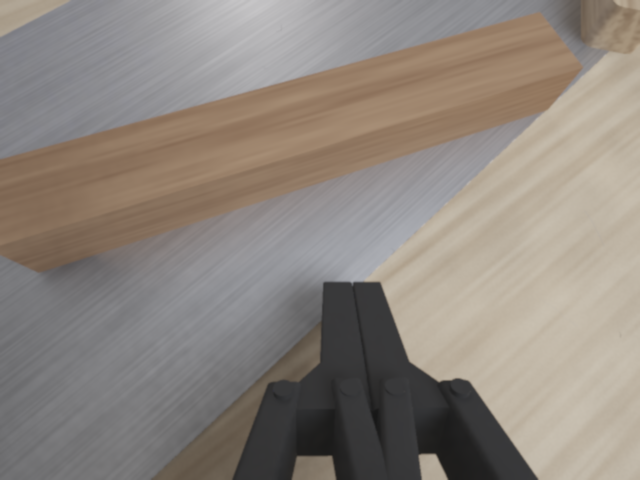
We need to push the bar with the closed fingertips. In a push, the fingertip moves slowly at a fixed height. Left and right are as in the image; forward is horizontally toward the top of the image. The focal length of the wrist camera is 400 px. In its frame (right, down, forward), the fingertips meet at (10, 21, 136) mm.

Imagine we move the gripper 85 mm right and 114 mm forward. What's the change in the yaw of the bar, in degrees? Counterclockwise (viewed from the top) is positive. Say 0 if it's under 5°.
11
